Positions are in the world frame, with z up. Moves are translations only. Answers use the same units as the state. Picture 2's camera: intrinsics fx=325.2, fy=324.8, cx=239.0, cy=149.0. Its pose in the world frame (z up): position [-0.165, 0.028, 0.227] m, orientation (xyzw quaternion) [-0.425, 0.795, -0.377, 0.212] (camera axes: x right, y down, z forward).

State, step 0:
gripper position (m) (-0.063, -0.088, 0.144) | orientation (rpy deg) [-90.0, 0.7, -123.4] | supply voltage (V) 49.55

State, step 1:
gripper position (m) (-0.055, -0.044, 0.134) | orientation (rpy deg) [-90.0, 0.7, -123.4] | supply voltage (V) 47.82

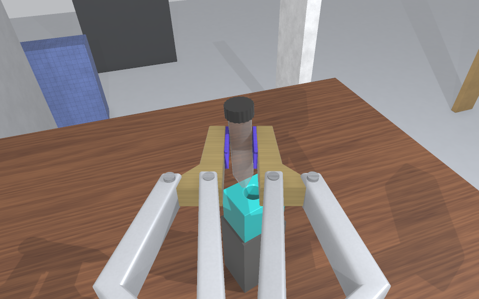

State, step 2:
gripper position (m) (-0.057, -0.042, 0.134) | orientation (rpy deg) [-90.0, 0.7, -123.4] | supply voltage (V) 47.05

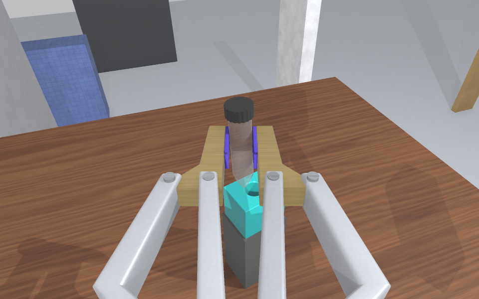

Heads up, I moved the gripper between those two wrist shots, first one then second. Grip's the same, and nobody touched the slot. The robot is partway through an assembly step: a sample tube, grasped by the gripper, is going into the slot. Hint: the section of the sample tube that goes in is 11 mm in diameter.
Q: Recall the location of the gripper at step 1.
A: (-0.055, -0.044, 0.134)
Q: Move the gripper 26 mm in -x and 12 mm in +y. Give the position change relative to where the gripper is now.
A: (-0.026, 0.012, 0.000)
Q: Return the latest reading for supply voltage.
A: 47.05 V
